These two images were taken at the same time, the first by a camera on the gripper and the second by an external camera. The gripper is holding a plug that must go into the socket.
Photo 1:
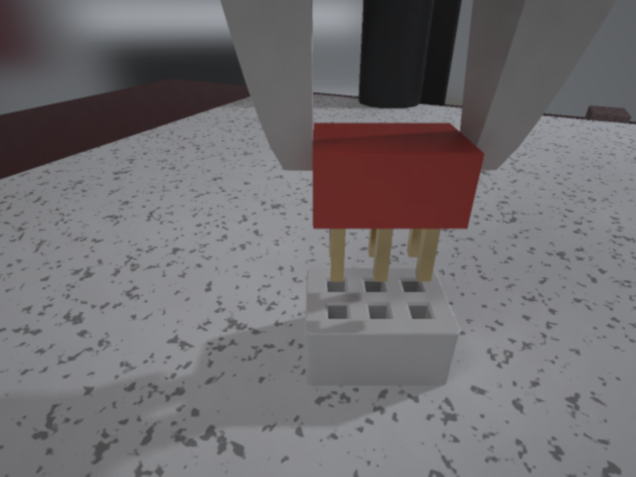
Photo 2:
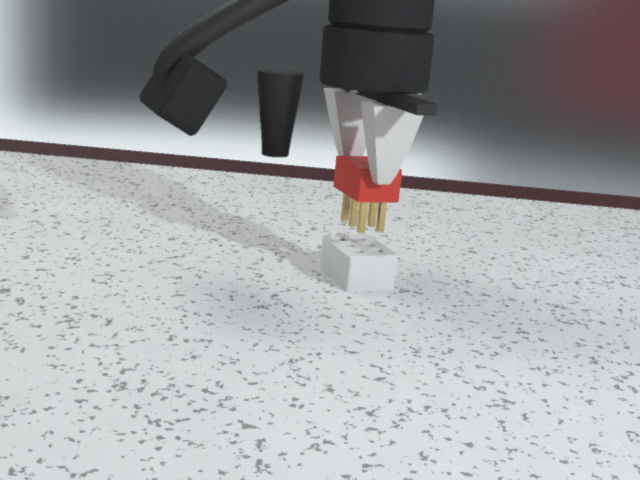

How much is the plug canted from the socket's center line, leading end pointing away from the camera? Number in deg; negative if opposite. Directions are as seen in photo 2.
0

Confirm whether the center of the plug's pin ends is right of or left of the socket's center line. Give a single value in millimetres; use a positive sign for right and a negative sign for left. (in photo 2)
0

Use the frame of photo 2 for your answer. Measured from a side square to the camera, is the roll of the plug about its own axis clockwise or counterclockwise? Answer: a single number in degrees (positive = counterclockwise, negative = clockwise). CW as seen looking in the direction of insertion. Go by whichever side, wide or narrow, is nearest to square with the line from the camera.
26

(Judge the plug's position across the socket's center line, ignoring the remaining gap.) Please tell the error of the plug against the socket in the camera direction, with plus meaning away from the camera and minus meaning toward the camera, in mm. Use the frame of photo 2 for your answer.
+1 mm

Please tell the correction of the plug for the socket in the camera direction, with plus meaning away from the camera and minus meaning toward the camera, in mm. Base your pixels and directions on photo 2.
-1 mm
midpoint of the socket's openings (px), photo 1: (376, 296)
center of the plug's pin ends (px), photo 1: (377, 265)
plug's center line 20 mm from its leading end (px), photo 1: (382, 203)
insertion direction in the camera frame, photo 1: [0.00, 0.86, 0.52]
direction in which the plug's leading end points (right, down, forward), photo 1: [0.00, 0.86, 0.51]
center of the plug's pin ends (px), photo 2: (361, 226)
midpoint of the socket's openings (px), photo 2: (359, 244)
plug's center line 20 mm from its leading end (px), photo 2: (365, 192)
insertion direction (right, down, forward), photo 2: [-0.08, 0.95, 0.29]
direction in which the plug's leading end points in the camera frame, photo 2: [-0.08, 0.95, 0.29]
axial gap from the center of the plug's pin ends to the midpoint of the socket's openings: 11 mm
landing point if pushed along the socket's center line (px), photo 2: (360, 244)
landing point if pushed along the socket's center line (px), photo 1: (374, 295)

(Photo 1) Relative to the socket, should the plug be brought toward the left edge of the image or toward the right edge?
It should be brought toward the right edge.
